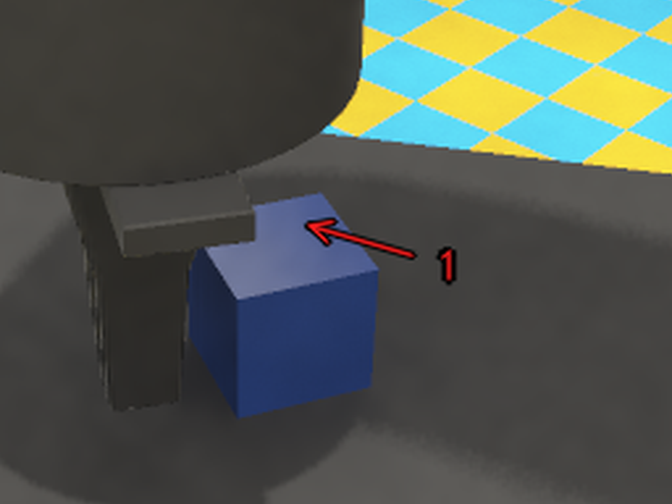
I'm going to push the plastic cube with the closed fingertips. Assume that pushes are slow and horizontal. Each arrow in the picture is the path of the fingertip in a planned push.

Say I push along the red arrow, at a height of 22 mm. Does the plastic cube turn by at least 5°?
Yes
